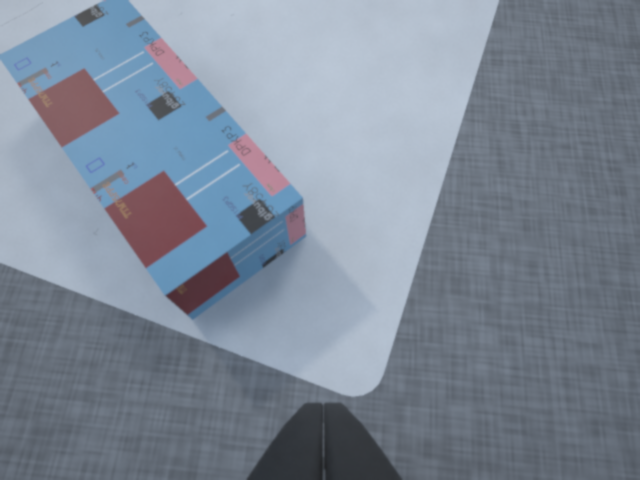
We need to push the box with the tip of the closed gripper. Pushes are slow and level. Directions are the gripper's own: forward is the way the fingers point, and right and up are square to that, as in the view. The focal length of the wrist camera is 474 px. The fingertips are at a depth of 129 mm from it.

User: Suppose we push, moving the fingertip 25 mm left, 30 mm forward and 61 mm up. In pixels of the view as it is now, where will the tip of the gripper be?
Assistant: (244, 190)

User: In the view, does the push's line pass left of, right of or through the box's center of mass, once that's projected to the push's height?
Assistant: Right of it

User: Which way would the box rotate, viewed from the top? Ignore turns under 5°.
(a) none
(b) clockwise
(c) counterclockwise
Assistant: c
